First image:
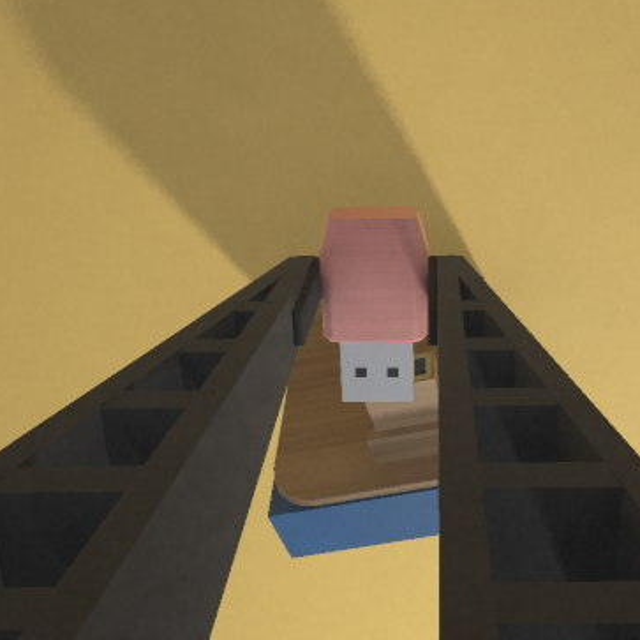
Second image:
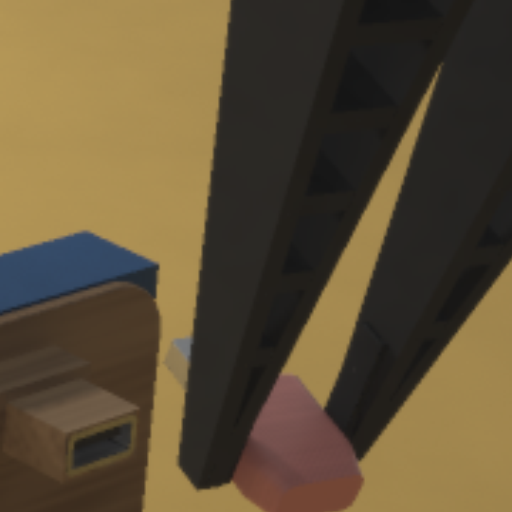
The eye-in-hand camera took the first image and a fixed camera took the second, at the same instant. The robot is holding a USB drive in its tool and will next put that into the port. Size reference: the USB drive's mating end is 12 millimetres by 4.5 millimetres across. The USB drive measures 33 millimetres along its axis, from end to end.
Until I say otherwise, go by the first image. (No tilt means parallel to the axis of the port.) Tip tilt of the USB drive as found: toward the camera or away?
As found, the tip is tilted 15° toward the camera.
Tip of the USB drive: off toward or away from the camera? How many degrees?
Toward, 15°
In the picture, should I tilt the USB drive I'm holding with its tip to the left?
No
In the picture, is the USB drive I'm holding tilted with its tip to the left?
Yes
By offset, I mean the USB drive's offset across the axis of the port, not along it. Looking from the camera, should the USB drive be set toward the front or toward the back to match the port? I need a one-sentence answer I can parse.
It should be set toward the back.
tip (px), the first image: (378, 395)
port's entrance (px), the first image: (397, 370)
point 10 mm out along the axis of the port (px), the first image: (386, 337)
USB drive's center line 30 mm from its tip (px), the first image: (374, 228)
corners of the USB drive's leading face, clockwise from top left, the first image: (345, 389), (414, 388), (413, 402), (342, 402)
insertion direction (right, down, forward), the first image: [0.20, 0.80, 0.57]
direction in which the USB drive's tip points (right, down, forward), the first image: [0.00, 0.96, 0.29]
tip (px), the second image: (201, 345)
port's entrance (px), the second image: (101, 445)
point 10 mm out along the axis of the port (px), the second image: (148, 469)
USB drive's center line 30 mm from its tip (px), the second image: (309, 485)
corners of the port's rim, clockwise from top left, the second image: (73, 440), (132, 421), (129, 449), (71, 469)
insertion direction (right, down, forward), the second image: [-0.70, -0.41, 0.58]
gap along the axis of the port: 19.0 mm
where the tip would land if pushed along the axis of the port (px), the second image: (108, 301)
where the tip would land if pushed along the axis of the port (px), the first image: (404, 463)
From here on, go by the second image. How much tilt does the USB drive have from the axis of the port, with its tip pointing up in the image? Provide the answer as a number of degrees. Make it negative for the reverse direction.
22
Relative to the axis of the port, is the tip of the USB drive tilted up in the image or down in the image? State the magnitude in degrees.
up, 22°
